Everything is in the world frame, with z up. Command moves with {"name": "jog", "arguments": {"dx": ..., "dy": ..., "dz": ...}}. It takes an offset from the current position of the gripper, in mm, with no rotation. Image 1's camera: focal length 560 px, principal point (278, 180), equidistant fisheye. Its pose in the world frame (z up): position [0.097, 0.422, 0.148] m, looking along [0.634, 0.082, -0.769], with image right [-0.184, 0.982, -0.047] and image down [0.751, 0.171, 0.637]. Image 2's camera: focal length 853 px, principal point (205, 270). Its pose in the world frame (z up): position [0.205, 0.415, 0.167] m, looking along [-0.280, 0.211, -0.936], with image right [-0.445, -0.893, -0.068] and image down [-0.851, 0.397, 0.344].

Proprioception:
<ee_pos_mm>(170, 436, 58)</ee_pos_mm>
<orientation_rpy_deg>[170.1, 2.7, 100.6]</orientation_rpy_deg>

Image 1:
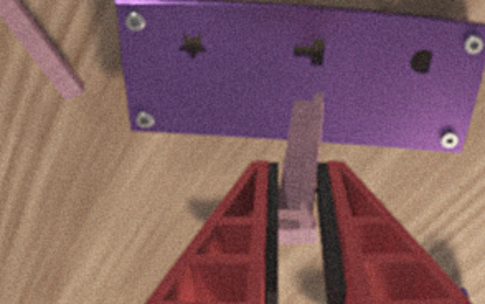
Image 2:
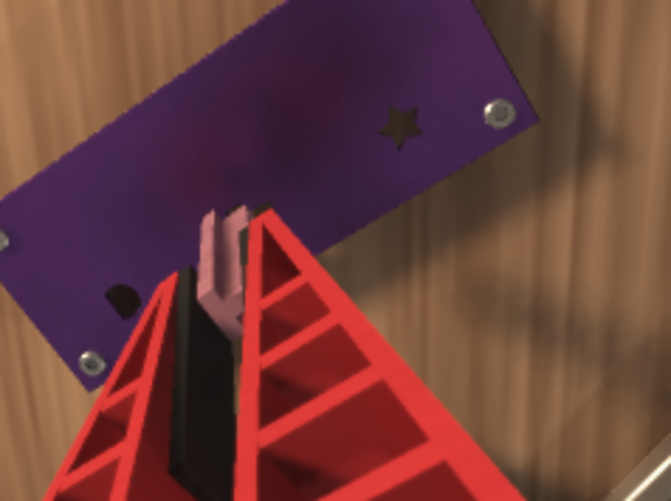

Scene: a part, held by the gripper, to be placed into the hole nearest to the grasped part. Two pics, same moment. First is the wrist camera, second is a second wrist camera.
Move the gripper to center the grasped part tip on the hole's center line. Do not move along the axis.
{"name": "jog", "arguments": {"dx": -6, "dy": -1, "dz": 0}}
